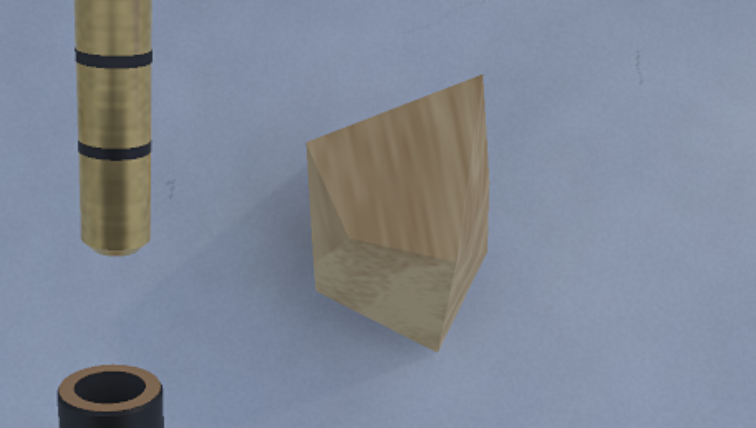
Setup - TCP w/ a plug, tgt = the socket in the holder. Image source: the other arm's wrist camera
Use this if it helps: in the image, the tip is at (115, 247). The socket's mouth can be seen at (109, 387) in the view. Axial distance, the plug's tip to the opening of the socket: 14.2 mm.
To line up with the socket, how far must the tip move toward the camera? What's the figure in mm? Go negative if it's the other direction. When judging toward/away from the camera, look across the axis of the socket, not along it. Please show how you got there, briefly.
Tip at (115, 247), socket at (109, 387)
Gap along the axis ≈ 14.2 mm
Pushed straight in, it lands at (121, 385)
Its miss has a component of 1.1 px away from the camera
Scale that way ≈ 4.66 px/mm
Offset = 1.1 / 4.66 = 0.2 mm
=> 0.2
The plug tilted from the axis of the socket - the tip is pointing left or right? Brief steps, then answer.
Tip at (115, 247)
20 mm back along its center line: (113, 16)
If it were straight, that would be at (105, 15)
The difference has a component of 7.3 px right
At about 12.25 px/mm, that's 7.3 / 12.25 = 0.6 mm
Its tail end leans asin(0.6 / 20) = 2° that way, so its tip points left
=> Left
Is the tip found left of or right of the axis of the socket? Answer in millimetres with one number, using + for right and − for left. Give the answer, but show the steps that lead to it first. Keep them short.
Tip at (115, 247), socket at (109, 387)
Gap along the axis ≈ 14.2 mm
Pushed straight in, it lands at (121, 385)
Its miss has a component of 11.9 px right
Scale that way ≈ 10.22 px/mm
Offset = 11.9 / 10.22 = 1.2 mm
=> 1.2
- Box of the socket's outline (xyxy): [73, 371, 145, 404]
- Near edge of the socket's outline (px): (110, 404)
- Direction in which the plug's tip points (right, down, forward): [-0.03, 0.87, 0.50]
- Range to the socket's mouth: 9.8 cm
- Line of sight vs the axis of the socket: 63 deg
